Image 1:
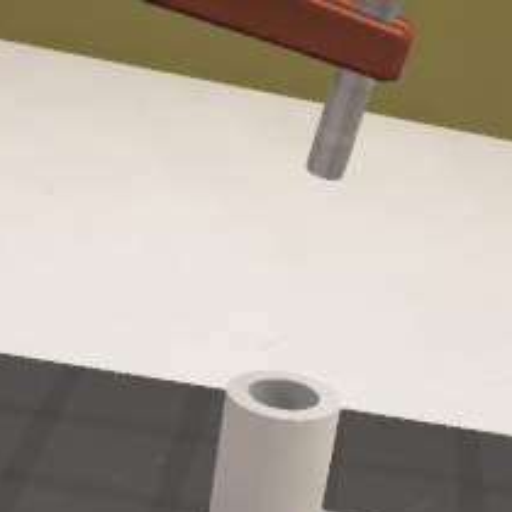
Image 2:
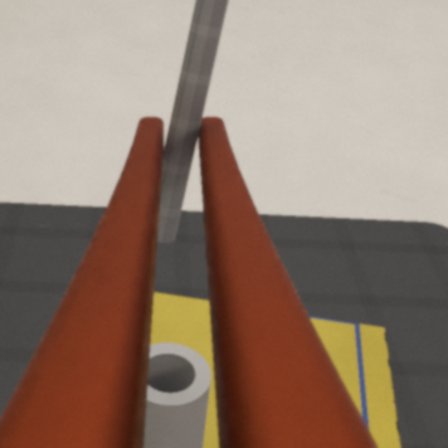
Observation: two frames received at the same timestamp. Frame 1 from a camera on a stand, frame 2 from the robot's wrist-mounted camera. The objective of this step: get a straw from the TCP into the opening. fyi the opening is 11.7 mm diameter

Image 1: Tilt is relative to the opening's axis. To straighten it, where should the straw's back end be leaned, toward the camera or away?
It should be leaned away from the camera.
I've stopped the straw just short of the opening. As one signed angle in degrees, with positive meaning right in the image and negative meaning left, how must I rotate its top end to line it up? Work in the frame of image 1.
-8°
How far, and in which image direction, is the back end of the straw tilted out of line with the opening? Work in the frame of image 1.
8° to the right
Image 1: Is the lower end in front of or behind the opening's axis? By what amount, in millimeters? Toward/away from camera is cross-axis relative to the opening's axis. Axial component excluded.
3.9 mm behind
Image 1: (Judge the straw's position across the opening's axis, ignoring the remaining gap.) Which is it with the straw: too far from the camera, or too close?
Too far from the camera, 3.9 mm.
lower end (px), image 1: [324, 170]
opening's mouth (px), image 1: [283, 394]
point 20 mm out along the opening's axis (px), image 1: [303, 275]
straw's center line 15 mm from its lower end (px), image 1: [354, 74]
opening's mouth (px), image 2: [168, 372]
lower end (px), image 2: [160, 235]
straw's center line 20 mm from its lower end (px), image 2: [181, 141]
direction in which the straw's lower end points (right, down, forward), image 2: [-0.20, 0.94, 0.28]
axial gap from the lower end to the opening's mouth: 35.0 mm
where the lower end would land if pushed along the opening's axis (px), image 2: [150, 369]
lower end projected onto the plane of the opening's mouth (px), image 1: [289, 385]
